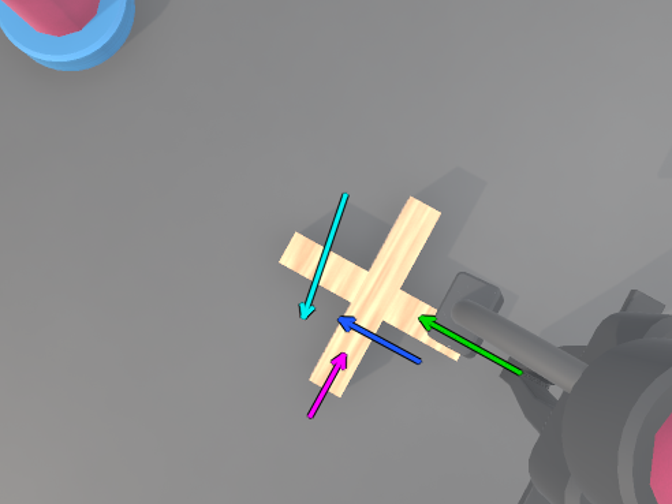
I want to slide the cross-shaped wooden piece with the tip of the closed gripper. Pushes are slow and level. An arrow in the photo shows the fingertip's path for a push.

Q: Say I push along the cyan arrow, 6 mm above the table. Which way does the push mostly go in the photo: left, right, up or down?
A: down

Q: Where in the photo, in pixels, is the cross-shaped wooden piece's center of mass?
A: (374, 295)

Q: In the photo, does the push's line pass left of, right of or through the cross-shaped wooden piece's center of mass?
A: Left of it

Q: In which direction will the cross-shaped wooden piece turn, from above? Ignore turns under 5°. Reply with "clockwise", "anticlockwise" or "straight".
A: anticlockwise
